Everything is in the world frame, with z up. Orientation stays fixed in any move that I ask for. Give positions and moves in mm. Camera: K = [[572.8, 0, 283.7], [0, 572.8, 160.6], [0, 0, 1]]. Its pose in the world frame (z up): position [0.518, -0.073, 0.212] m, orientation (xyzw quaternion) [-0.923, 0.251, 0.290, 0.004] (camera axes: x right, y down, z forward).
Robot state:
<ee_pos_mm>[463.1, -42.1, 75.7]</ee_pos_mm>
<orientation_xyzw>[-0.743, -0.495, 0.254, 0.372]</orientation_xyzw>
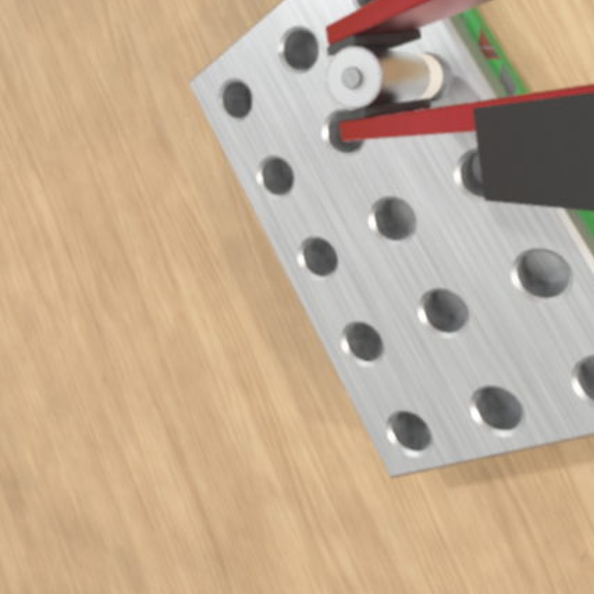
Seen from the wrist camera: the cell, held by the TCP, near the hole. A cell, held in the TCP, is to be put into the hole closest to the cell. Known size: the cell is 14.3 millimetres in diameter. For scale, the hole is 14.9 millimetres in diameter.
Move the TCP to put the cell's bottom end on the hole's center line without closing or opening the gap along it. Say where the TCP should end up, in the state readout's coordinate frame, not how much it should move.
[461.1, -42.1, 75.7]
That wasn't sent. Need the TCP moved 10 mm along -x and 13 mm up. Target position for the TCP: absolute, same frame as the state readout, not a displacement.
[453.1, -42.1, 88.7]
